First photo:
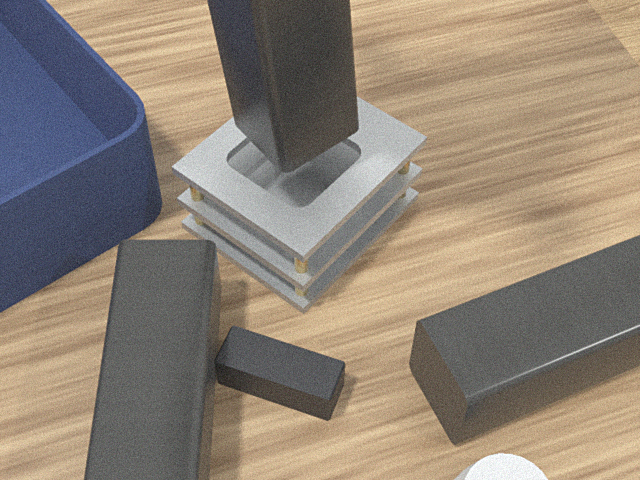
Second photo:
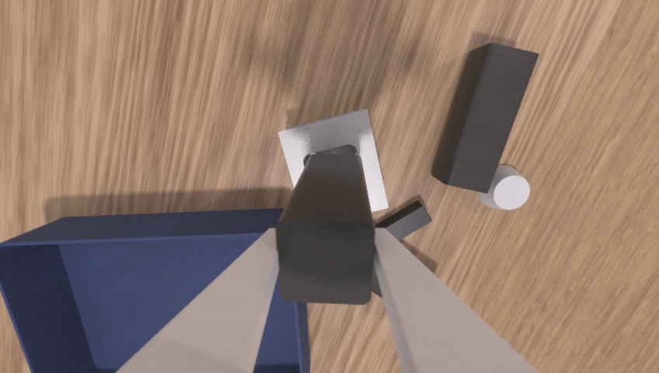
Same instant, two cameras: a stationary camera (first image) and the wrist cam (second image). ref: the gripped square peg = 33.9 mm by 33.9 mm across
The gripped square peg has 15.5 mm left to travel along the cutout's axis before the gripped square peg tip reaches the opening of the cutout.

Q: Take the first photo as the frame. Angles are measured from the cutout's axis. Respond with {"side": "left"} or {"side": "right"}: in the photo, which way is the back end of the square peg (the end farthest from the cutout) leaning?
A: {"side": "left"}

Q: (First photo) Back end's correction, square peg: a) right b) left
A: a

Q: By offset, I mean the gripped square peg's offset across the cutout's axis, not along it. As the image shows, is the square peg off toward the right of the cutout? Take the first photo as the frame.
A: Yes

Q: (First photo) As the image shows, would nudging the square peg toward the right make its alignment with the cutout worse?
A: Yes

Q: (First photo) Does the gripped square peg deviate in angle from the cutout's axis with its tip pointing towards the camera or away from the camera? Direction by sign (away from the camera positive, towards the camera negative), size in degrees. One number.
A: 0

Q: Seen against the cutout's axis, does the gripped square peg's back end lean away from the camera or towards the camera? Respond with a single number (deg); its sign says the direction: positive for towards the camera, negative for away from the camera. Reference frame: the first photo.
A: 0

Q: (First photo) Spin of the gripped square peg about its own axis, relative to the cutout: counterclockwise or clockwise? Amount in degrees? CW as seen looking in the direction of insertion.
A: clockwise, 14 degrees

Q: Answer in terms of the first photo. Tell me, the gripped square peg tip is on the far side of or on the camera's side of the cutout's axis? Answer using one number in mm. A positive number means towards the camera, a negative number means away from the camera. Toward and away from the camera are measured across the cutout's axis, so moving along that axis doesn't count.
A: -0.6
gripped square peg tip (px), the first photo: (296, 124)
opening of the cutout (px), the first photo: (294, 155)
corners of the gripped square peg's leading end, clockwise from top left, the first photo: (230, 120), (307, 76), (363, 128), (284, 176)
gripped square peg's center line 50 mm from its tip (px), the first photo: (279, 13)
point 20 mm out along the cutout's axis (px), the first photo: (293, 116)
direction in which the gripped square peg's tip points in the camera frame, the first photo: [0.08, 0.59, 0.80]
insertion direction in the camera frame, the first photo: [-0.01, 0.60, 0.80]
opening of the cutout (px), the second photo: (334, 175)
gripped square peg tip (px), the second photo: (335, 179)
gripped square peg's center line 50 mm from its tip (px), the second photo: (331, 210)
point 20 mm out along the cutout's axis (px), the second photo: (335, 182)
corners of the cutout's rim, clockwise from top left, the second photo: (301, 156), (355, 142), (367, 194), (315, 207)
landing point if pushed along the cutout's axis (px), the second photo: (334, 174)
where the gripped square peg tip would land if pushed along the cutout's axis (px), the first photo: (296, 153)
